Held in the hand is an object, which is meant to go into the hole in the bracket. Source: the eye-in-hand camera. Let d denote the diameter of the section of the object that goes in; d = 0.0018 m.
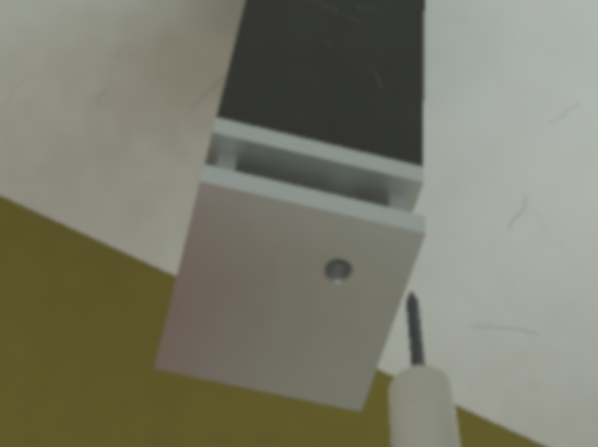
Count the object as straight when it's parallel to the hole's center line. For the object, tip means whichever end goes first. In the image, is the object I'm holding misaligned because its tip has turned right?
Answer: No
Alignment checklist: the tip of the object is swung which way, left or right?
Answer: left
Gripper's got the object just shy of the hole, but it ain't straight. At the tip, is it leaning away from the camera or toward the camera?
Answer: Away
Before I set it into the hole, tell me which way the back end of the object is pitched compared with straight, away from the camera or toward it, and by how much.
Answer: Toward the camera by 6°
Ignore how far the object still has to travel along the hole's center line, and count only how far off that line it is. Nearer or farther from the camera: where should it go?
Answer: farther
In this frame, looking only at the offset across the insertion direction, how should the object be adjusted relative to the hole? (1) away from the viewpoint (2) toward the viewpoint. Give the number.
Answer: 1
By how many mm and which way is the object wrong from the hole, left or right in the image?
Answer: 11.0 mm right
